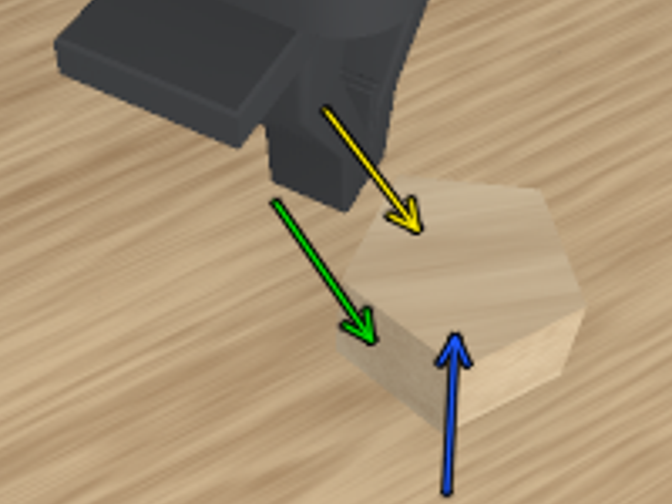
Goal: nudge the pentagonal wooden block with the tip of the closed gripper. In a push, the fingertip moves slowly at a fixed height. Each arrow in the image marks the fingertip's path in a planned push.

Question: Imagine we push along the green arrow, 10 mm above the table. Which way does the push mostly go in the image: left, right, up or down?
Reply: down

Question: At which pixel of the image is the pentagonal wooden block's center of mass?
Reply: (456, 297)

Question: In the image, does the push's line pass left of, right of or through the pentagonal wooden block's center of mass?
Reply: Left of it

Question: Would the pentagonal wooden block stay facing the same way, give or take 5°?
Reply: No.
